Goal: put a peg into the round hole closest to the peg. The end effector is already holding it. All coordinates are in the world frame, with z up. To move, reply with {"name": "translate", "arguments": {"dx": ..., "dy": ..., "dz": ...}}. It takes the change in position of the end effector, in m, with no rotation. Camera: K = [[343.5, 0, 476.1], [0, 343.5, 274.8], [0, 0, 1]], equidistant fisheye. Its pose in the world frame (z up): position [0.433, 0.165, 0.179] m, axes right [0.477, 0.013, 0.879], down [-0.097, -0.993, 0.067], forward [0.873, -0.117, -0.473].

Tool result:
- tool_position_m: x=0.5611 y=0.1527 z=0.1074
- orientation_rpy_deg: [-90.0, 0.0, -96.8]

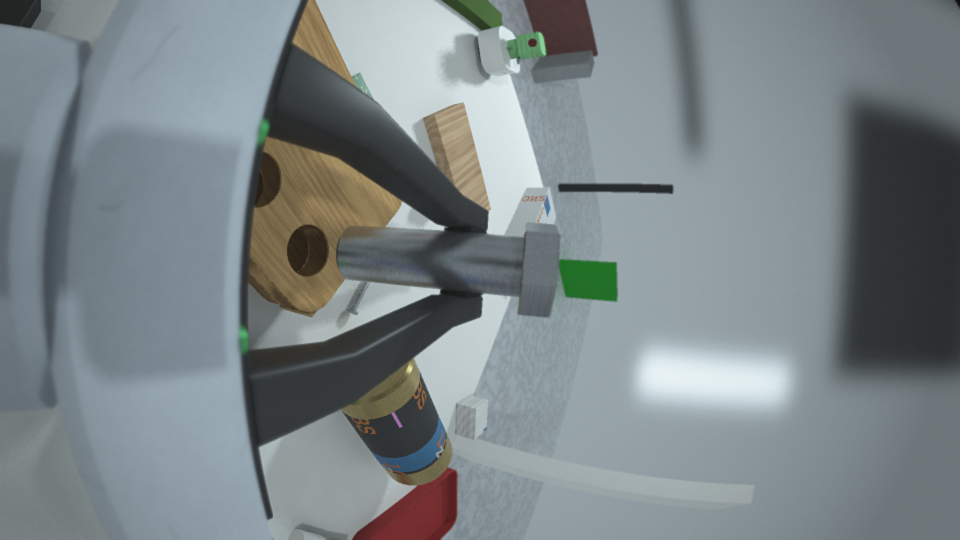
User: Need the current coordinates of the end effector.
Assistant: x=0.5611 y=0.1527 z=0.1074

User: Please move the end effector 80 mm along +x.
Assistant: {"name": "translate", "arguments": {"dx": 0.0800, "dy": 0.0000, "dz": 0.0000}}

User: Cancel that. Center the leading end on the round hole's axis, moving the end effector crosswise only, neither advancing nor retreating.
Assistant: {"name": "translate", "arguments": {"dx": -0.0034, "dy": 0.0005, "dz": 0.0000}}
